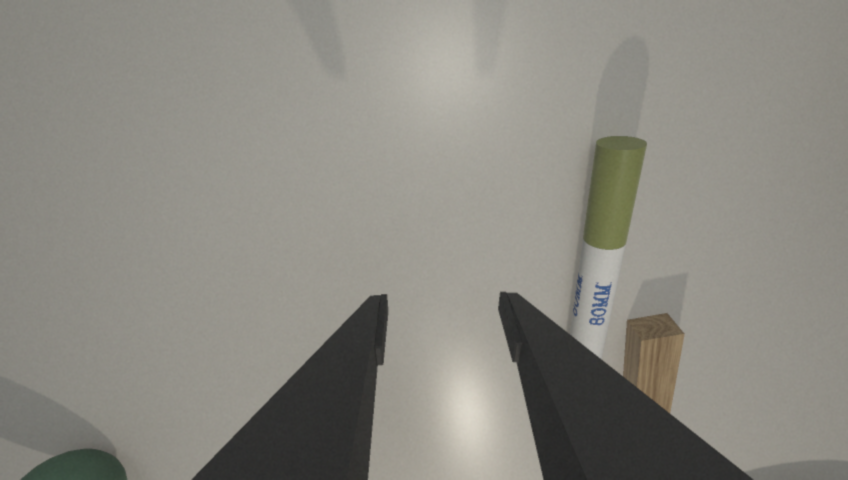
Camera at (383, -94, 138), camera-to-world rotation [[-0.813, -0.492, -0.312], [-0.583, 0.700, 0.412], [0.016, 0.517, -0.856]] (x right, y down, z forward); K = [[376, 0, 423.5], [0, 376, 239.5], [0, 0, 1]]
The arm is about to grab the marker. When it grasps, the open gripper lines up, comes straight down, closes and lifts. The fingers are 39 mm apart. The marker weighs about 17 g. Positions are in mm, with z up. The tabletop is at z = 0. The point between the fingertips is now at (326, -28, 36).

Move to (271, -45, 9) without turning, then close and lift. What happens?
A finger hits the marker on the way in.
